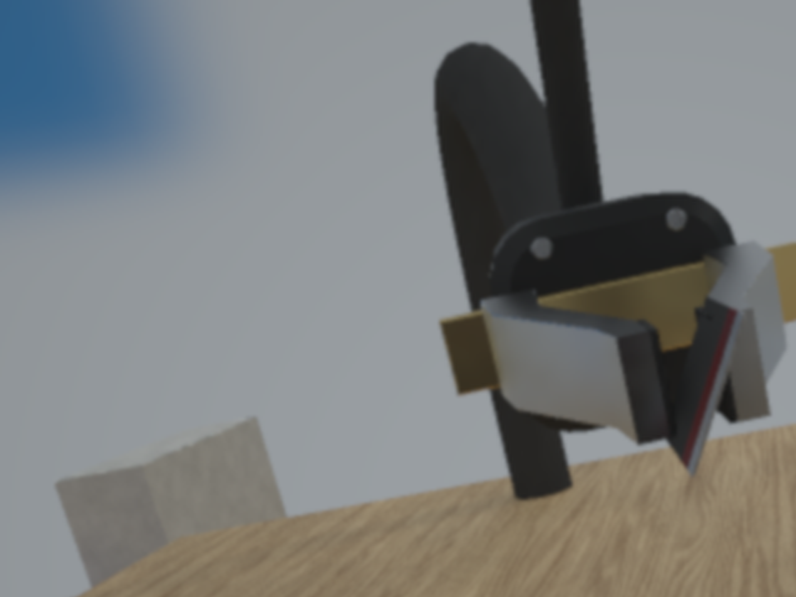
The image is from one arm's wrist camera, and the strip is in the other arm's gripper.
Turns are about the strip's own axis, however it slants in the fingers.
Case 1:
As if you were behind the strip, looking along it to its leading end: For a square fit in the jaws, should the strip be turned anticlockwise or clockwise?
clockwise

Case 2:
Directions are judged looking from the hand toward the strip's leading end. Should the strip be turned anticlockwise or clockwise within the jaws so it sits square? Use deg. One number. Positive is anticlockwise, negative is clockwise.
-28
